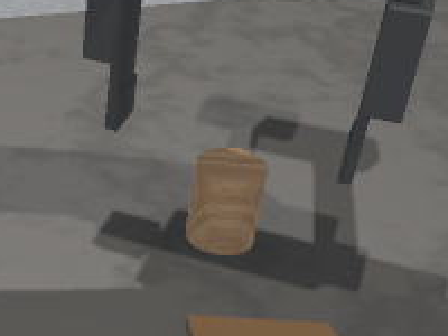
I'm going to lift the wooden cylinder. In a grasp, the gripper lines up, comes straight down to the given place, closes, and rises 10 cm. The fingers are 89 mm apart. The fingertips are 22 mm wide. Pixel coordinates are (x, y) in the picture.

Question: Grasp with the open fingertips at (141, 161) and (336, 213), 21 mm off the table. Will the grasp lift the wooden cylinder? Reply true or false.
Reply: true
